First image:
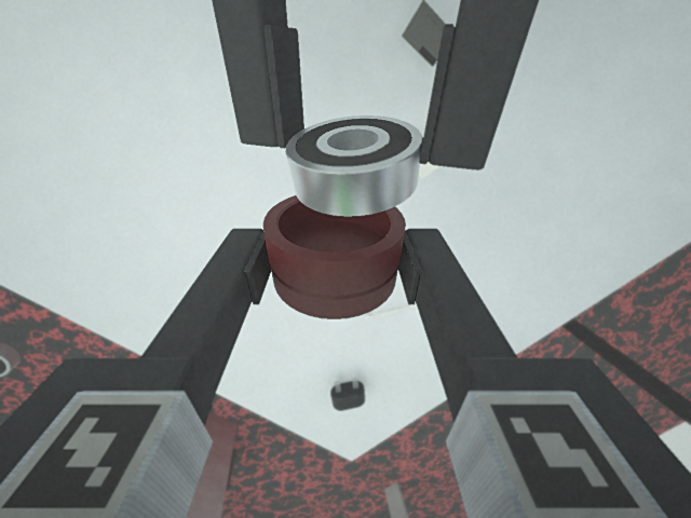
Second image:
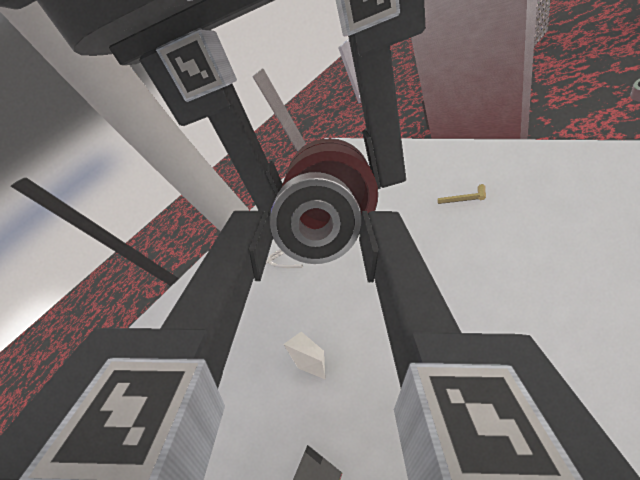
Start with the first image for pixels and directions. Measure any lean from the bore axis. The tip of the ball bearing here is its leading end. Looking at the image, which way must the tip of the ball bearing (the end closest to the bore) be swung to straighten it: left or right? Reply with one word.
left
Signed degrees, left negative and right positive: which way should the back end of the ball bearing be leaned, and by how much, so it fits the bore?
+6°
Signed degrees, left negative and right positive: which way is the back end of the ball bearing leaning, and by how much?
-6°
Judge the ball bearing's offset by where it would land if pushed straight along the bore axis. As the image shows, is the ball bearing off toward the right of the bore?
Yes
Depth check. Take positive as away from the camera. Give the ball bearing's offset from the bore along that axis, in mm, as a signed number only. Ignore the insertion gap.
-1.7
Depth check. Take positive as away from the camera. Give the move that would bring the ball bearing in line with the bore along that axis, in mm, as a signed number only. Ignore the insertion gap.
+1.7
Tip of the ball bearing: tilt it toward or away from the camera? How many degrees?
Toward, 8°
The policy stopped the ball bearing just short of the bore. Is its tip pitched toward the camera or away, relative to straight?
Its tip is pitched away from the camera.
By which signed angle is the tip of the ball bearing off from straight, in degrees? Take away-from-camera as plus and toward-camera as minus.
+8°
